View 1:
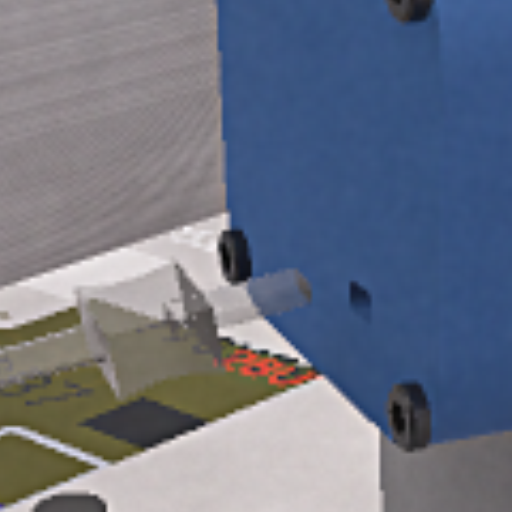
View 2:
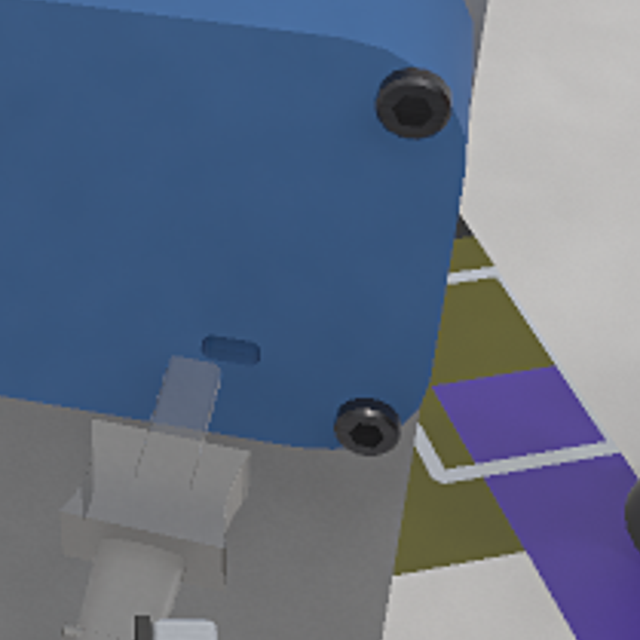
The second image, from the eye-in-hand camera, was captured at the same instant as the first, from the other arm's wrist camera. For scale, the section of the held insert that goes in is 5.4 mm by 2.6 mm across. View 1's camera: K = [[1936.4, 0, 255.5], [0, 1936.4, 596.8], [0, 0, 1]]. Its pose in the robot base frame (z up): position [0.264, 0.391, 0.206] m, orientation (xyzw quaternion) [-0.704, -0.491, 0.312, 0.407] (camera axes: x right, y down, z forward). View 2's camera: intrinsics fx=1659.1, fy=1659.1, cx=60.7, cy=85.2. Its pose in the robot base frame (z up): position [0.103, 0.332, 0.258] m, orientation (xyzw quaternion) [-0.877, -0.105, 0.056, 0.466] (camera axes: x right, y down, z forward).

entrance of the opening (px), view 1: (360, 301)
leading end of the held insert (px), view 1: (303, 285)
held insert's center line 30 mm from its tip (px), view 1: (18, 363)
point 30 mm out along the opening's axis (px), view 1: (73, 347)
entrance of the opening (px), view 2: (231, 350)
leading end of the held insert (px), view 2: (195, 367)
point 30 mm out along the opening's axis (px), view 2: (179, 577)
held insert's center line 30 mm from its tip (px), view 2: (120, 629)
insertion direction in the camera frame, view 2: [0.24, -0.54, 0.81]
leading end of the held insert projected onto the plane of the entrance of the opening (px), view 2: (203, 334)
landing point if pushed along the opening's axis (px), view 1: (349, 278)
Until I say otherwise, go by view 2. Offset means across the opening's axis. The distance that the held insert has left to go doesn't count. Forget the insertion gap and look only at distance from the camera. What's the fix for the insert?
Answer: Move it away from the camera.
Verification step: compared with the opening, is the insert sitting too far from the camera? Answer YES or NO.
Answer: NO
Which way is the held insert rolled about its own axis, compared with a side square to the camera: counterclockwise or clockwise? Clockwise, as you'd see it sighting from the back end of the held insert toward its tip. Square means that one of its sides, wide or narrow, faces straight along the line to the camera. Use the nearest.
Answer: counterclockwise
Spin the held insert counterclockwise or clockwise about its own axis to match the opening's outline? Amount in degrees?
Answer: 0 deg
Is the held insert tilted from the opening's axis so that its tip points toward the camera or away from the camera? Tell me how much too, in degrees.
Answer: toward, 8 deg
